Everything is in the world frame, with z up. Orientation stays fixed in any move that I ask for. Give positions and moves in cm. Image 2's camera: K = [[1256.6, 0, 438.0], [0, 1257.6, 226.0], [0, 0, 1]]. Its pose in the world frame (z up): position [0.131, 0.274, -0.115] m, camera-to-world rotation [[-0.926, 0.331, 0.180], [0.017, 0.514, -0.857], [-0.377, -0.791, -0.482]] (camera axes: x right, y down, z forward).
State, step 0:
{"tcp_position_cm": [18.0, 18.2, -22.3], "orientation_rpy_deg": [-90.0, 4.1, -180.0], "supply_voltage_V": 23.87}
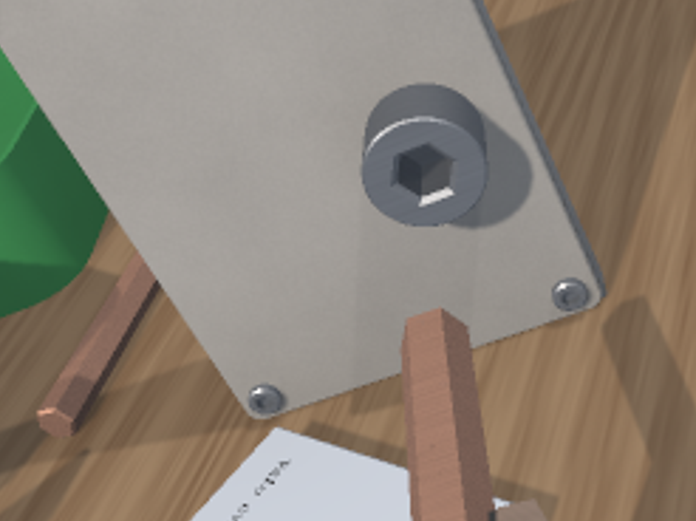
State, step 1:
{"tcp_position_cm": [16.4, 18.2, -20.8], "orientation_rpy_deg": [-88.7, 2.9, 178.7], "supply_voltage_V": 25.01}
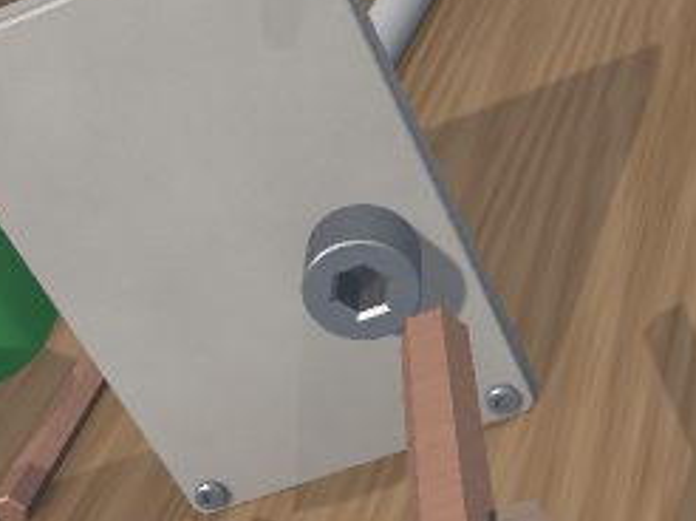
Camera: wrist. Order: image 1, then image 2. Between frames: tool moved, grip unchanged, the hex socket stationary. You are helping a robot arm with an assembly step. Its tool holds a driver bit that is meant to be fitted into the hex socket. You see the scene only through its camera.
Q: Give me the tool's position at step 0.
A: [18.0, 18.2, -22.3]
